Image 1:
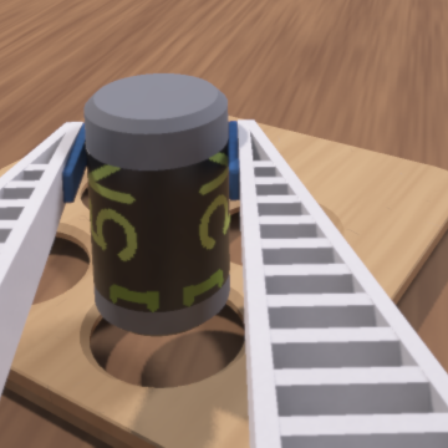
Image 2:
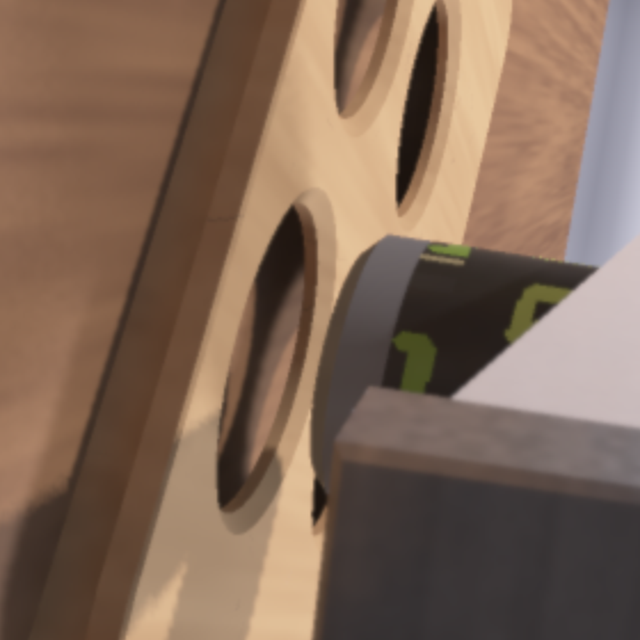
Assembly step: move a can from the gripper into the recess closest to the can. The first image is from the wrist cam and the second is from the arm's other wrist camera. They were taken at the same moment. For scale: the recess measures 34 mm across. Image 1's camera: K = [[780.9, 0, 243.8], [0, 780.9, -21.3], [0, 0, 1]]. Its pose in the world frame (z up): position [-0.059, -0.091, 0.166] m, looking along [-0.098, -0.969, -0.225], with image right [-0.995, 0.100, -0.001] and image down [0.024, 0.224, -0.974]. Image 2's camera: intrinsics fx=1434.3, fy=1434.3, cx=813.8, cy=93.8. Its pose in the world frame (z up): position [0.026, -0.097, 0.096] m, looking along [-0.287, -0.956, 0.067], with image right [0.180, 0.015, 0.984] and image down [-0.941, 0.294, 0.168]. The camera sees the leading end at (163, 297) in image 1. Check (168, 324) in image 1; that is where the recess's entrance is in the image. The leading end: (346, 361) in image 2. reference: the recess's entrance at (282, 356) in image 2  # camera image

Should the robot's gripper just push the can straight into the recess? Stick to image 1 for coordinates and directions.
Yes. It's lined up and straight, so guide it straight in.
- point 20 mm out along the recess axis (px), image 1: (166, 242)
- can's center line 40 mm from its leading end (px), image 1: (157, 124)
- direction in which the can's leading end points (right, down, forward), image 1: [0.01, 0.97, 0.23]
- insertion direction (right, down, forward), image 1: [0.00, 0.97, 0.23]
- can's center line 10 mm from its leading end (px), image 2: (437, 375)
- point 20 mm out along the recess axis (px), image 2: (463, 384)
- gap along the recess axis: 7 mm
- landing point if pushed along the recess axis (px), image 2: (281, 351)
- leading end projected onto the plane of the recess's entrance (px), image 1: (163, 326)
